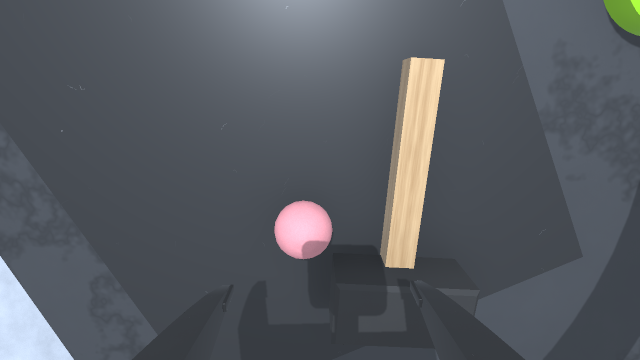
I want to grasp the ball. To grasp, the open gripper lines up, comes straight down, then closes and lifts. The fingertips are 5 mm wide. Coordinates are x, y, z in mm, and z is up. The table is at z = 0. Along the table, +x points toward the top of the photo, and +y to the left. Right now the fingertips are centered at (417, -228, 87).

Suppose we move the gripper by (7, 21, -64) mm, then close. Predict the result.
It's held firmly, and lifts cleanly.

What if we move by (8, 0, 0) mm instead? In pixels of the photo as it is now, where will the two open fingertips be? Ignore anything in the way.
(233, 274) and (410, 270)
